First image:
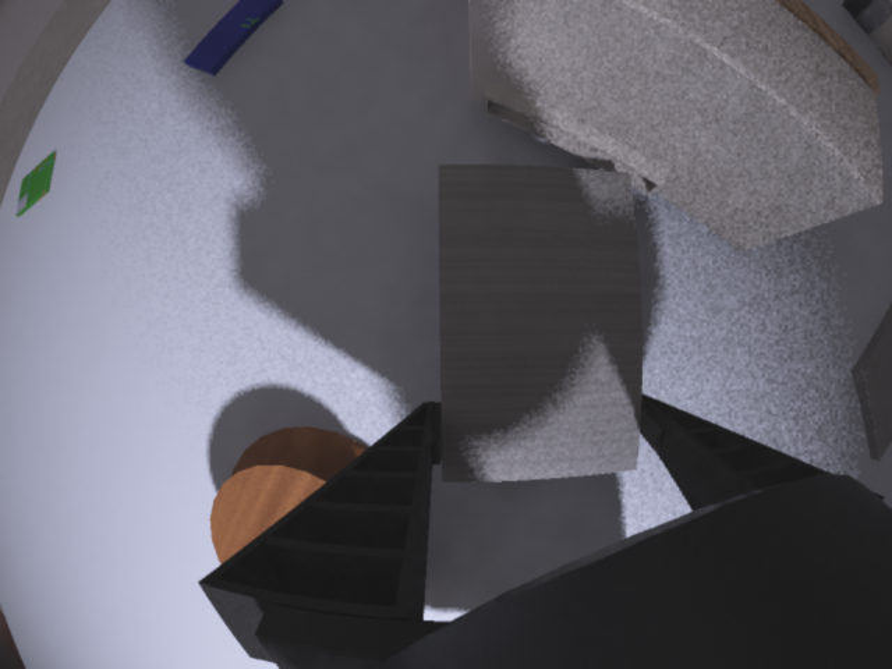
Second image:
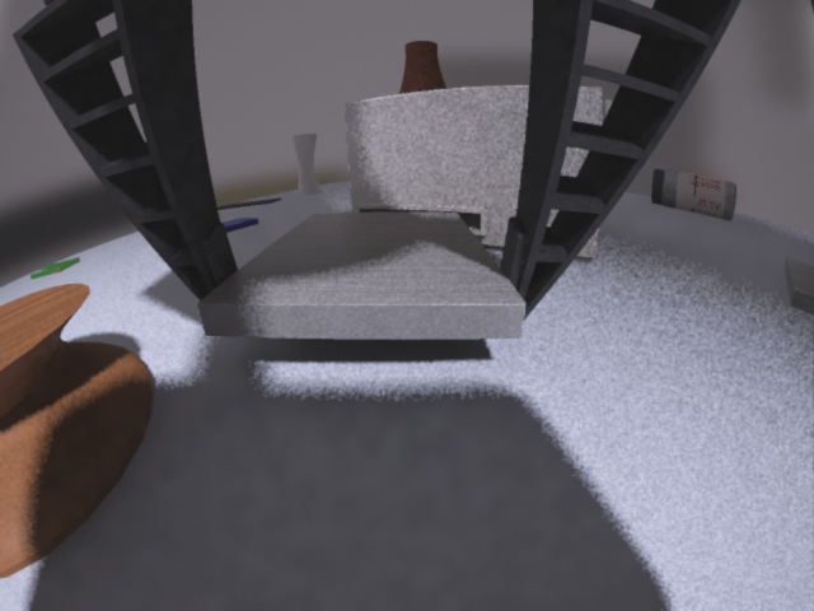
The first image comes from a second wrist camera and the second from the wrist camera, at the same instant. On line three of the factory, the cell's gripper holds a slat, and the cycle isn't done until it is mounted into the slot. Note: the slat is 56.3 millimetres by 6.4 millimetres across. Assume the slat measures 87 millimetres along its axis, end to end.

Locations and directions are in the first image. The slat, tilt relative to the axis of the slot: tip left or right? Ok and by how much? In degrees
28 degrees left

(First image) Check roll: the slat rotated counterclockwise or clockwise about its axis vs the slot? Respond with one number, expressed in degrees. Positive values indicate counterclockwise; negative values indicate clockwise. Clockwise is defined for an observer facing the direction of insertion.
-3
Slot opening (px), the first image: [572, 144]
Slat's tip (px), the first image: [536, 169]
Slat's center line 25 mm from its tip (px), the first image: [542, 253]
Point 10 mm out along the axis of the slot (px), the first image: [560, 168]
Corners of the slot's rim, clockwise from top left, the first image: [488, 99], [657, 185], [648, 193], [487, 112]
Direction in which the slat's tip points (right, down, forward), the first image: [-0.01, -1.00, 0.01]
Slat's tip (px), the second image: [384, 220]
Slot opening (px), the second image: [415, 218]
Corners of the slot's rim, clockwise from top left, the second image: [358, 208], [481, 213], [480, 231], [360, 223]
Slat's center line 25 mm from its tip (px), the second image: [379, 234]
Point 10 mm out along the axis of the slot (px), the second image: [403, 222]
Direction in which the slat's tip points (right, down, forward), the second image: [0.00, -0.41, 0.91]
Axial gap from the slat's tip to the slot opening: 15 mm
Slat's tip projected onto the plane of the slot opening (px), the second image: [402, 213]
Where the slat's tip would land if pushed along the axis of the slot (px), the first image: [555, 132]
